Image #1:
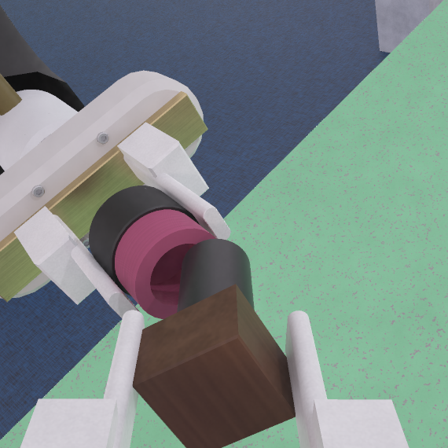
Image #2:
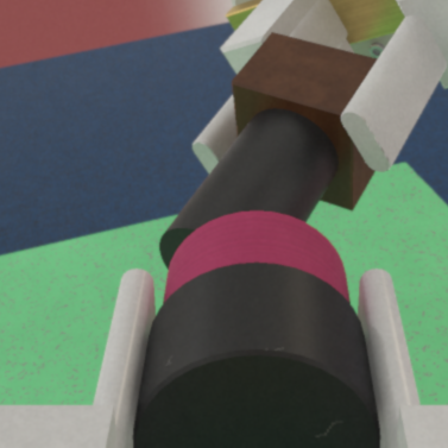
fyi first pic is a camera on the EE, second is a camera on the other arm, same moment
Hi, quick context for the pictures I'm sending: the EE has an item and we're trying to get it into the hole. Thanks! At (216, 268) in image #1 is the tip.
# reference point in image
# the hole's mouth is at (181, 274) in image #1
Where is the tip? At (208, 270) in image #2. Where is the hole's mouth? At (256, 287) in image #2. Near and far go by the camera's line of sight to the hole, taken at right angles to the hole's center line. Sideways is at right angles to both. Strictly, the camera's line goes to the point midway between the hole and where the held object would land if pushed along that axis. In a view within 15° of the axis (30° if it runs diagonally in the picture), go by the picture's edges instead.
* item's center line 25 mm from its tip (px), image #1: (215, 316)
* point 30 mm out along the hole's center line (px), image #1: (231, 322)
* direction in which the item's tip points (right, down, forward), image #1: [0.00, -0.45, 0.89]
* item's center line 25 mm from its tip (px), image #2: (267, 184)
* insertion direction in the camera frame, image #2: [0.00, 0.43, -0.91]
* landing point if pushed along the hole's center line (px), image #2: (206, 294)
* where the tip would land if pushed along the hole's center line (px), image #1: (204, 258)
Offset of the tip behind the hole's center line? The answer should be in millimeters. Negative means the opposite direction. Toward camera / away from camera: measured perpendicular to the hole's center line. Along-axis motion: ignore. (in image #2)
+2
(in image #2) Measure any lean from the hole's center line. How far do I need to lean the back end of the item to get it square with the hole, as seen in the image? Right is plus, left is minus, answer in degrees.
-26.8°
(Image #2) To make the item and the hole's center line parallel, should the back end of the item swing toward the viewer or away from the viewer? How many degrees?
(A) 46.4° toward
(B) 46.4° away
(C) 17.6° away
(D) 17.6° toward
C
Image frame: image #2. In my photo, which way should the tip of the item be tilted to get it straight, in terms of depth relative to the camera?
Toward the camera
